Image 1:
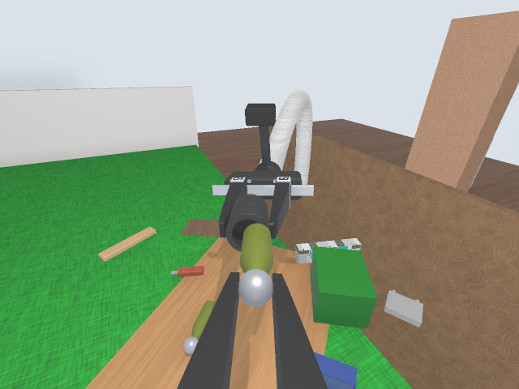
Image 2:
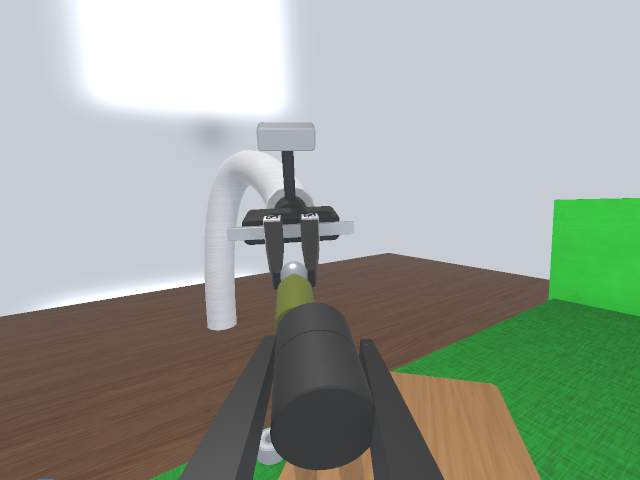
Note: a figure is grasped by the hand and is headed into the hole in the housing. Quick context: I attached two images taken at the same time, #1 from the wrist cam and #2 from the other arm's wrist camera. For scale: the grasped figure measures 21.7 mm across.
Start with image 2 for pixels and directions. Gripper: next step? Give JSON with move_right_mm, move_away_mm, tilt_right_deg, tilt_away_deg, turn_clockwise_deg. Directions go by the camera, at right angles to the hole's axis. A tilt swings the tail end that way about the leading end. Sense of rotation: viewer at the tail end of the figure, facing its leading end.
{"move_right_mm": 7.6, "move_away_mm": 2.1, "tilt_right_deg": 0, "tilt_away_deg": 0, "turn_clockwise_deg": 0}
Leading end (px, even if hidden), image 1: [257, 235]
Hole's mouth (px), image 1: [247, 234]
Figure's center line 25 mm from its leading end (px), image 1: [256, 252]
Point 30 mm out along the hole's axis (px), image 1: [245, 253]
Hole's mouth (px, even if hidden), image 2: [312, 334]
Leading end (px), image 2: [296, 325]
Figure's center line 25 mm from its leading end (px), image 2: [295, 301]
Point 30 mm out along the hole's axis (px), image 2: [308, 304]
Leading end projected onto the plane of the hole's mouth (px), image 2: [296, 332]
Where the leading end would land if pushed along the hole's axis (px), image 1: [257, 232]
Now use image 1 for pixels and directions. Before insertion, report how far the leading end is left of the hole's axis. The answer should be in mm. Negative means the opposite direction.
-8
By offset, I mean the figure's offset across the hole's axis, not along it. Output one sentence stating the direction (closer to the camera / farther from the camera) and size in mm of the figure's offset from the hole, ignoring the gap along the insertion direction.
The figure is 2 mm closer to the camera.
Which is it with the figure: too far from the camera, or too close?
Too close to the camera, 2 mm.
